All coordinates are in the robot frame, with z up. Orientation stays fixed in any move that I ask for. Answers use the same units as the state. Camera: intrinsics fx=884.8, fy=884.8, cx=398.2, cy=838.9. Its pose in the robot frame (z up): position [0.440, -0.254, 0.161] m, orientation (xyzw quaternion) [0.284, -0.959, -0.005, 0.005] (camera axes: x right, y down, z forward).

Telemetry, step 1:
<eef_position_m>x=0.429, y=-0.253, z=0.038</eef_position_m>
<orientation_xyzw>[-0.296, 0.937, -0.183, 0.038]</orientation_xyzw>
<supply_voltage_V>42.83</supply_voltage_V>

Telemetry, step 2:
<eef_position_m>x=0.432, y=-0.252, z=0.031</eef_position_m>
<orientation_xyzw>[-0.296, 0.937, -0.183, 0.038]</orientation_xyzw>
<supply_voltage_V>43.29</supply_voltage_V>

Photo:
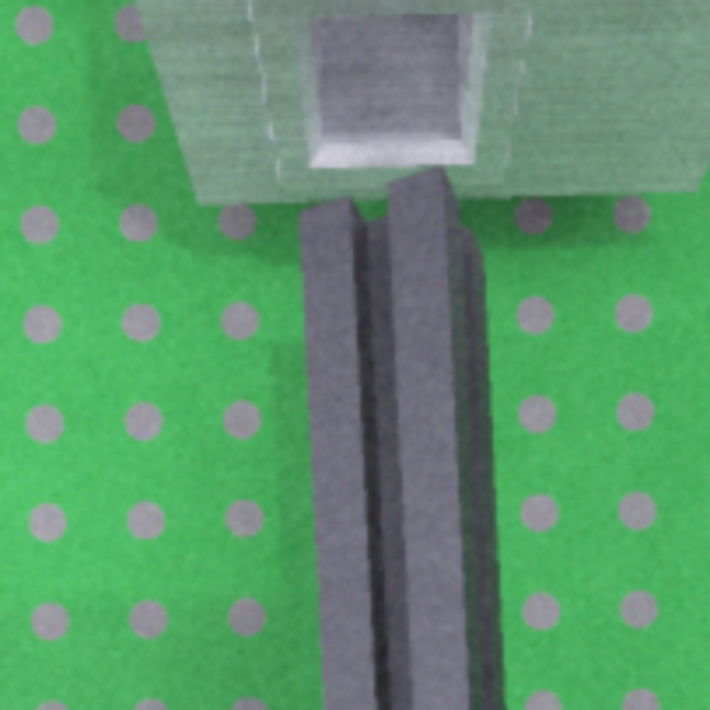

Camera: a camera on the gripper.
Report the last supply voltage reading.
43.29 V

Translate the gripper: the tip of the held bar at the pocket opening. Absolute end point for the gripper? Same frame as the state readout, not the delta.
x=0.441, y=-0.265, z=0.034
